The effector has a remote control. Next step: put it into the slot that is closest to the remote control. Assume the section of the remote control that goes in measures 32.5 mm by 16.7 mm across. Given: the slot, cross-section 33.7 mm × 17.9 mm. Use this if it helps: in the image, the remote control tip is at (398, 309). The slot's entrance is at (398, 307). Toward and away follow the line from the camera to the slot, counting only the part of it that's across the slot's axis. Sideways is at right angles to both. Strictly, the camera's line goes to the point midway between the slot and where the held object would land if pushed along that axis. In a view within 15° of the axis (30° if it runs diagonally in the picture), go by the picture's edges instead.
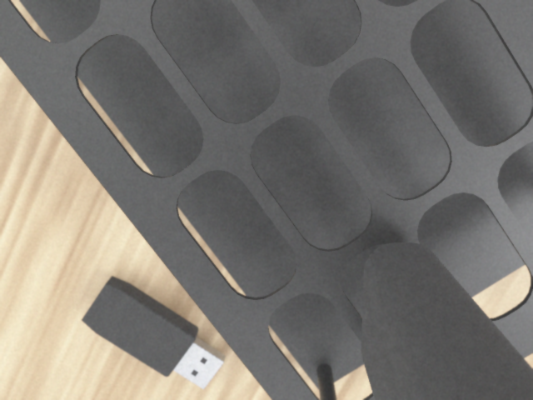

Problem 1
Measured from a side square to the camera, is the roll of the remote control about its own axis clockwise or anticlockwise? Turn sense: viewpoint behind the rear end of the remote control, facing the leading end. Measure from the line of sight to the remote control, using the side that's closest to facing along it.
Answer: Clockwise
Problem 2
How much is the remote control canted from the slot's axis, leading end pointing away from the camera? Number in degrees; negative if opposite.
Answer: 0
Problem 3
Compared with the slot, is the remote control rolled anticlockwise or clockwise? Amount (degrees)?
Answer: Clockwise, 35°
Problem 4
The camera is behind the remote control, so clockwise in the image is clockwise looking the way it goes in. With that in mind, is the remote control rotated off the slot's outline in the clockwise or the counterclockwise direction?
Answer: It's rotated off in the clockwise direction.
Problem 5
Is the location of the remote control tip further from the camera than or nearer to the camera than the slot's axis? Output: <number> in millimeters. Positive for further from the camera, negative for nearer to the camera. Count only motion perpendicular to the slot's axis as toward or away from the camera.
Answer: -3.5
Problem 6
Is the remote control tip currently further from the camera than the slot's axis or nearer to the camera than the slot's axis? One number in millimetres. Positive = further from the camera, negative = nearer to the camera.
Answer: -3.5
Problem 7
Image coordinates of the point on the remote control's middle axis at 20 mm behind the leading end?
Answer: (420, 353)
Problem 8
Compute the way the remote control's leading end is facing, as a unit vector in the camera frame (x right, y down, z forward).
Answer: [0.02, -0.22, 0.97]
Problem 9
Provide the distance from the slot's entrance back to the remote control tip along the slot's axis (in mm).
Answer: 8.1 mm
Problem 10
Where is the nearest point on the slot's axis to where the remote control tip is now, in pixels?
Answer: (406, 322)
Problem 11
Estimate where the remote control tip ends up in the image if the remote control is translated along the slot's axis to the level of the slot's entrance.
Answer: (391, 295)
